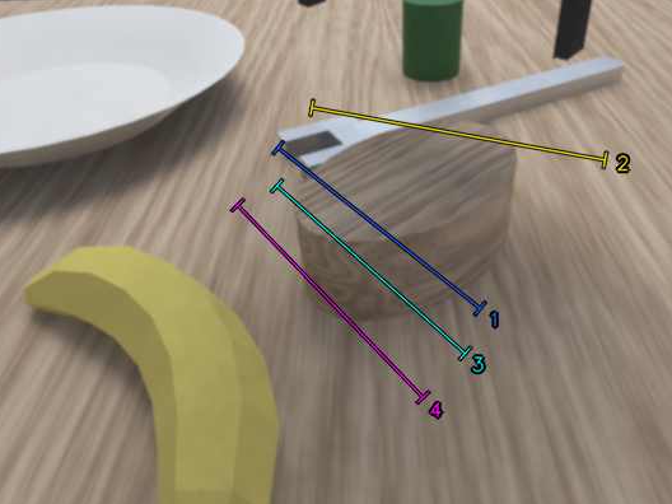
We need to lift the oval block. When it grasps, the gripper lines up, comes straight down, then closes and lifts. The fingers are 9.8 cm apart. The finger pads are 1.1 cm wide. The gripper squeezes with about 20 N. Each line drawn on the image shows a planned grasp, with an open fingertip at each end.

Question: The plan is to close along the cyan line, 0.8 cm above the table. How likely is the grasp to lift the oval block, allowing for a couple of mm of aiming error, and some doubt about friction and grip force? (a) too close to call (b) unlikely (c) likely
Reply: c
